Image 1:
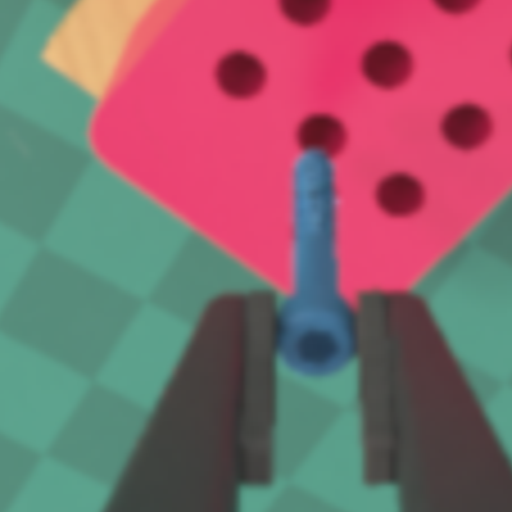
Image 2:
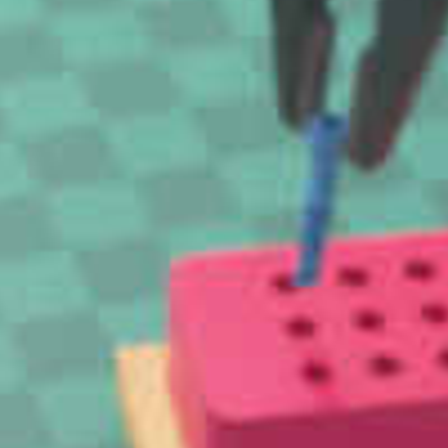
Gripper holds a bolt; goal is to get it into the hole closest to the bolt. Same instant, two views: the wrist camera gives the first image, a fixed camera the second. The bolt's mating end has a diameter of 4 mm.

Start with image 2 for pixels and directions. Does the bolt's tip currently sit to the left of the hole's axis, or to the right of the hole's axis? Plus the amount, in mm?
0.4 mm right
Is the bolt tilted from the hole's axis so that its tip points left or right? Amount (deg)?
4° left
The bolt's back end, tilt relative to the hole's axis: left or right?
right
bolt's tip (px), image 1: (314, 169)
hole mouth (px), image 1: (321, 136)
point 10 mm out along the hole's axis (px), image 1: (313, 185)
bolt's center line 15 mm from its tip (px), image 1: (315, 251)
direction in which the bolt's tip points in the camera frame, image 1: [-0.01, -0.52, 0.85]
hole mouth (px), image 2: (301, 327)
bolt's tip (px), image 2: (307, 280)
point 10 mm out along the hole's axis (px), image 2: (304, 274)
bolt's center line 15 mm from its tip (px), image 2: (319, 202)
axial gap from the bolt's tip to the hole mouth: 8.4 mm
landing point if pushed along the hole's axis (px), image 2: (304, 324)
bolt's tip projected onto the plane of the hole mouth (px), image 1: (321, 128)
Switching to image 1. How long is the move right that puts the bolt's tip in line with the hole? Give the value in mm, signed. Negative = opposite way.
0.2
